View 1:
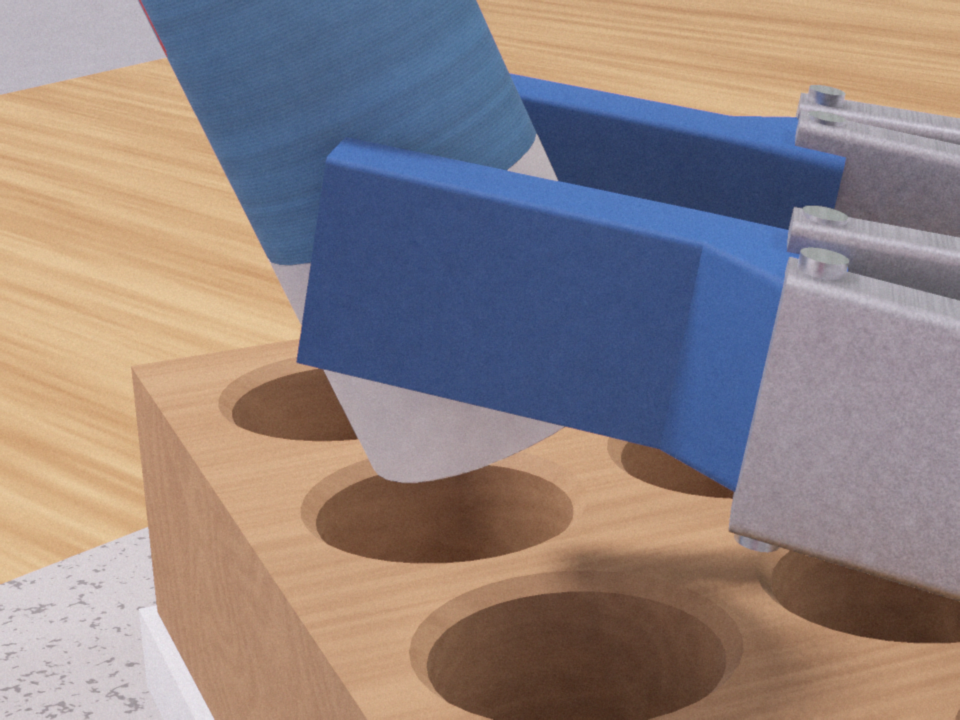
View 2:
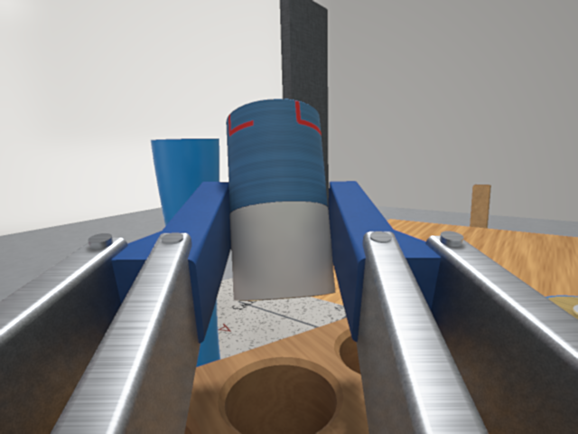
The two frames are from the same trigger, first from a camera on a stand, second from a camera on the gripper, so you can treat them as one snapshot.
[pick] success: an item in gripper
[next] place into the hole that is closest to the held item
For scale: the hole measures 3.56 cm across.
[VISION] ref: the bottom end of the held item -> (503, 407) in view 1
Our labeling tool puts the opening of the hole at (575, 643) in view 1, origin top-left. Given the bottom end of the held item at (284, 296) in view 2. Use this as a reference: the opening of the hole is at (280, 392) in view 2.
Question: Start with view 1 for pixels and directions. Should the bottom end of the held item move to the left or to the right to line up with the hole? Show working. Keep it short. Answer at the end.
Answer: Leading end at (503, 407), hole at (575, 643)
Gap along the axis ≈ 29.1 mm
Pushed straight in, it lands at (512, 632)
Its miss has a component of 62.3 px to the left
Scale that way ≈ 8.39 px/mm
Offset = 62.3 / 8.39 = 7.4 mm
=> Right

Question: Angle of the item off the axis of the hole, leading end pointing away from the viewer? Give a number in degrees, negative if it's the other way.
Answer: -1

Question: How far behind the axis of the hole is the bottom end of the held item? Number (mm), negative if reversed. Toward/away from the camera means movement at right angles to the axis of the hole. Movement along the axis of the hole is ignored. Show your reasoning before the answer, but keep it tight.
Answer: View 1: leading end at (503, 407), hole at (575, 643)
View 2: leading end at (284, 296), hole at (280, 392)
Let g be the gap along the axis, d the offset away from view 1's camera, and s the offset to the right in view 1
s ≈ -7.4 mm
In view 1 it looks 27.2 mm out along the axis: 0.88 g + 0.47 d + 0.01 s = 27.2
In view 2 it looks 2.5 mm across the axis (right is positive): 0.99 d + 0.11 s = 2.5
Solving: g = 29.2 mm, d = 3.3 mm
=> 3.3
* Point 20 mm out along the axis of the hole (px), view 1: (570, 489)
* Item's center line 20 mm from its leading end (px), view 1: (430, 255)
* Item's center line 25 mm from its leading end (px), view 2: (279, 221)
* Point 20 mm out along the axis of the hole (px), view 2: (278, 335)
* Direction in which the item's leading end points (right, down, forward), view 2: [0.07, 0.98, -0.18]
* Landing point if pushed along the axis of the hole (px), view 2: (287, 376)

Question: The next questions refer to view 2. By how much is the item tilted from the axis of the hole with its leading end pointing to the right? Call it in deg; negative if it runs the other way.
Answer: 2

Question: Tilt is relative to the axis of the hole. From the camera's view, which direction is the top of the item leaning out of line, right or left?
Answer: Left
